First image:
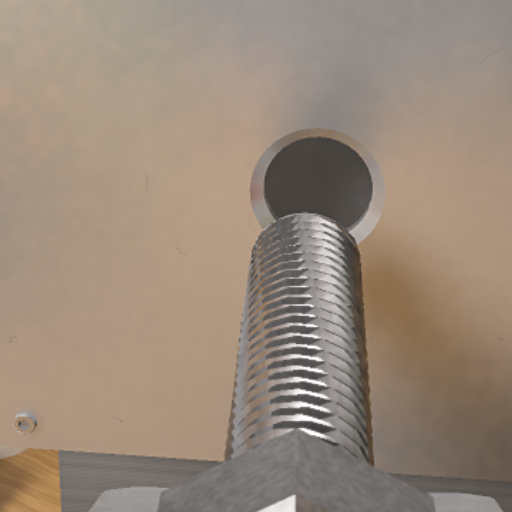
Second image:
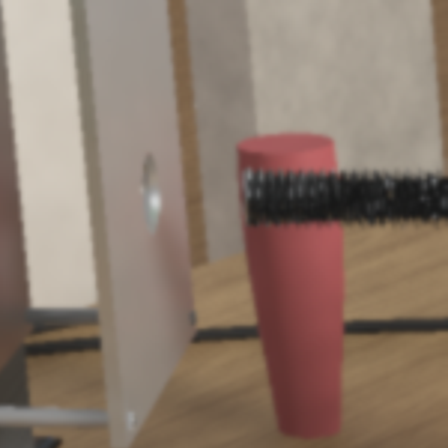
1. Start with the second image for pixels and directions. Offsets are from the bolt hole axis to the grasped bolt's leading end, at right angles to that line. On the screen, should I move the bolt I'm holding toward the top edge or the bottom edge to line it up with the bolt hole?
top
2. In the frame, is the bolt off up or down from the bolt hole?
down
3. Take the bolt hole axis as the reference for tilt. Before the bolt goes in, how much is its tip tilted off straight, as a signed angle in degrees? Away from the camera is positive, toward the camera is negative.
-3°
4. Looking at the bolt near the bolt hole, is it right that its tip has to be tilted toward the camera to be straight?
No
